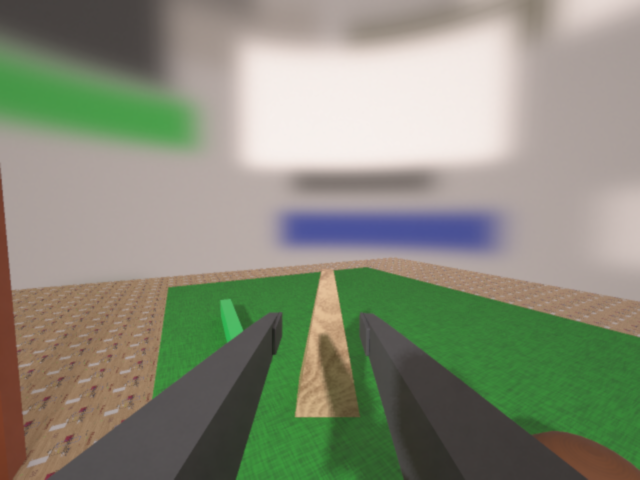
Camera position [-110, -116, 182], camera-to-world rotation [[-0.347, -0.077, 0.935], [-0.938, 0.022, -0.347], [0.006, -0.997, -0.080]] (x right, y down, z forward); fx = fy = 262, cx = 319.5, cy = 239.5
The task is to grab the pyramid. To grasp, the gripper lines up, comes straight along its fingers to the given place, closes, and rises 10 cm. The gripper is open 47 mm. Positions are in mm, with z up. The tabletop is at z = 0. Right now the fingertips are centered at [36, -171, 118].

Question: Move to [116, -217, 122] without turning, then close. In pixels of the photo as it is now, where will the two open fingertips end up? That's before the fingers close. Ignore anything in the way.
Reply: [311, 282] and [360, 282]

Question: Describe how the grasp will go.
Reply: The fingers miss it, and close on air.

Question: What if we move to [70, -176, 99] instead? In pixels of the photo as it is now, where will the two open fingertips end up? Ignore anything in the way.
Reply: [279, 329] and [342, 330]

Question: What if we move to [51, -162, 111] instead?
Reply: [264, 326] and [335, 327]

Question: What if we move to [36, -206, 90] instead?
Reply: [334, 357] and [405, 358]

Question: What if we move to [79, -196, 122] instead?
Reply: [302, 294] and [361, 295]
